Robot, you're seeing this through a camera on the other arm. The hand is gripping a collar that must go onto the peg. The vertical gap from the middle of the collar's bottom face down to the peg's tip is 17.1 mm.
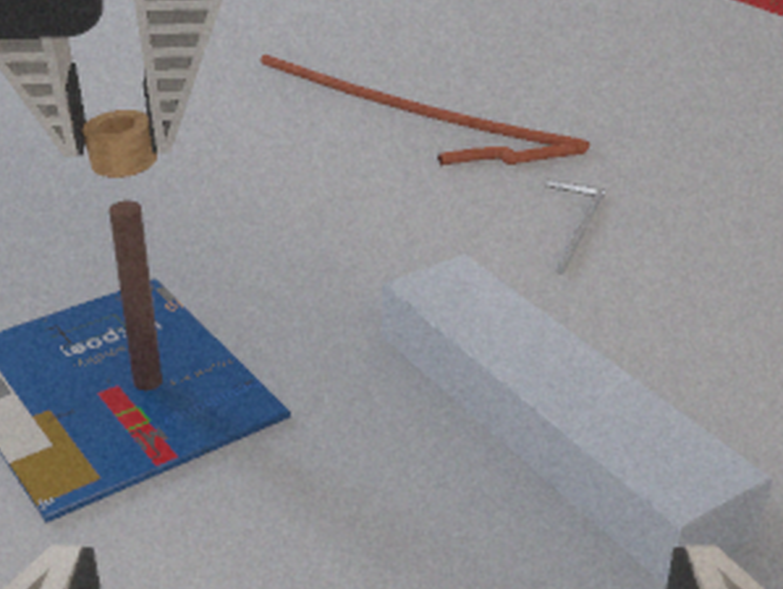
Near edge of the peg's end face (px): [126, 216]
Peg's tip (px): [125, 208]
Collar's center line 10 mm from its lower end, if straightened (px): [120, 128]
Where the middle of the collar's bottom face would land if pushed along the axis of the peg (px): [131, 217]
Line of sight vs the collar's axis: 63 degrees

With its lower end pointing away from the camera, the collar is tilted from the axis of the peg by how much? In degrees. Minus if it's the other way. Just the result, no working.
0

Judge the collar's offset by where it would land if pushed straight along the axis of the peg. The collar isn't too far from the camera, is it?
No, it isn't.

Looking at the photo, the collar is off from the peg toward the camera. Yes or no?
Yes
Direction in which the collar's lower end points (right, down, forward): [0.07, 0.81, 0.58]
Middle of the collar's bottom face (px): [124, 162]
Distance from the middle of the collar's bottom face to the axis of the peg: 5.6 mm
